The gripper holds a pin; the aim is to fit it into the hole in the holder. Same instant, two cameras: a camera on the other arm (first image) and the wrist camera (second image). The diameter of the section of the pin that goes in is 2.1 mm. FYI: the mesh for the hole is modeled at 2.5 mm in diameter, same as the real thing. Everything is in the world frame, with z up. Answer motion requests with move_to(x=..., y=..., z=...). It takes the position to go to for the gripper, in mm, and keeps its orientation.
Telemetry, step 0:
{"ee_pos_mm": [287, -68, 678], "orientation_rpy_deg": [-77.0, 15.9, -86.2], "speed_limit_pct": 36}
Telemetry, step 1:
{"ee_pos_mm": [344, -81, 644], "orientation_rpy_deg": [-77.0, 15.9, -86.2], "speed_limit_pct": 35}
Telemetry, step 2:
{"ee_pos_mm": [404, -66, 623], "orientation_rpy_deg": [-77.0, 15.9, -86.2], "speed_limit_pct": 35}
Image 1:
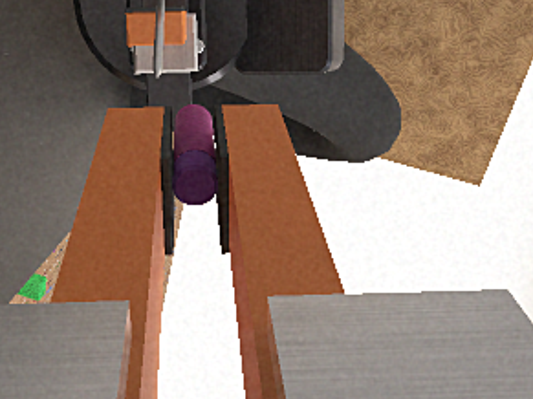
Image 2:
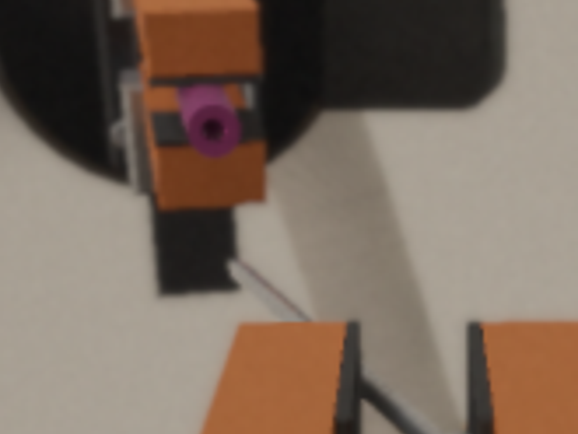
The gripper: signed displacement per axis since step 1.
[60, 15, -21]
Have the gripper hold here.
move_to(x=404, y=-66, z=623)
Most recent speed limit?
35%
